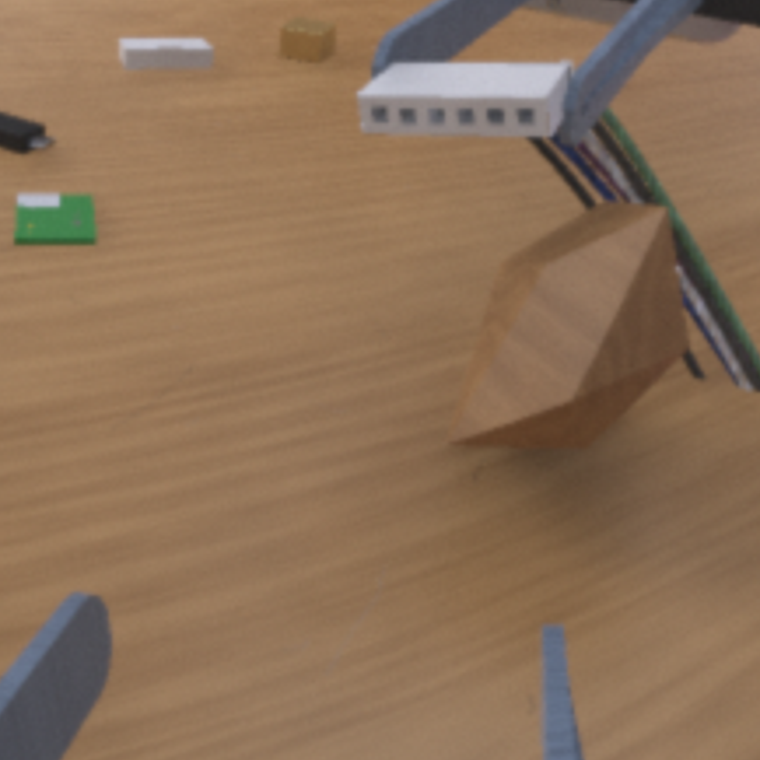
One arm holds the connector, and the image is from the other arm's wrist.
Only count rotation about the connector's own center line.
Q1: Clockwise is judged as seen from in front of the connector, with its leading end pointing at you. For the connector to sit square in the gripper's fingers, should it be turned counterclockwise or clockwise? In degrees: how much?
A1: clockwise, 11°
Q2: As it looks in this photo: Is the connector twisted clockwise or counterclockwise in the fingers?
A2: counterclockwise
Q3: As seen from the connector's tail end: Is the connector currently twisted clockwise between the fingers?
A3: yes
